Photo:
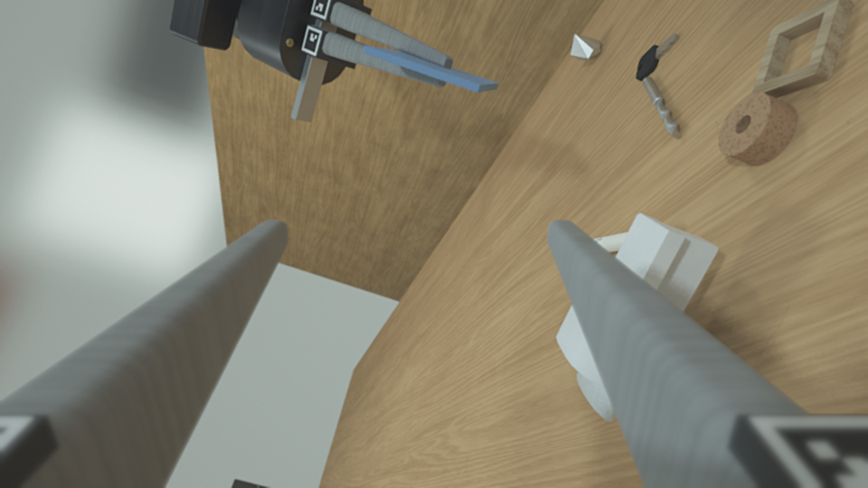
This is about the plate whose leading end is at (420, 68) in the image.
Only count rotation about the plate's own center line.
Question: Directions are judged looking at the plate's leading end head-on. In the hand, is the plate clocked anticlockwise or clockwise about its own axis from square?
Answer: anticlockwise

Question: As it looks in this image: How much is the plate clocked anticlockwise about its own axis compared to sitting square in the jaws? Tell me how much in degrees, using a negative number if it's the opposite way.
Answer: 2
